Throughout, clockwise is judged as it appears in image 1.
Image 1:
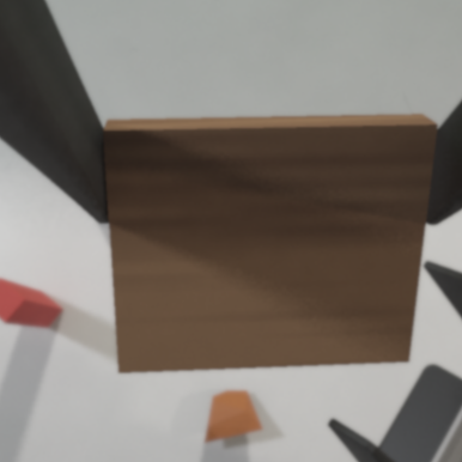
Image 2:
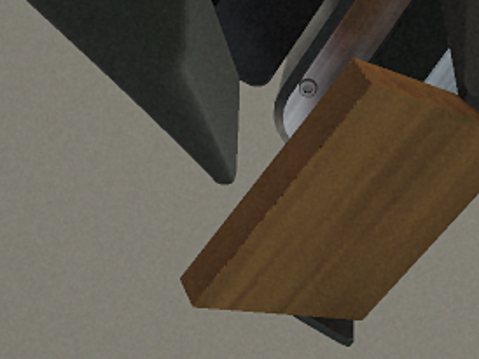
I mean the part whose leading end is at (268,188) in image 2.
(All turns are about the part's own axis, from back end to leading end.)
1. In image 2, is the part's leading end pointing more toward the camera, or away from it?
Toward

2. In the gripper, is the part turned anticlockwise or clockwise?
Anticlockwise
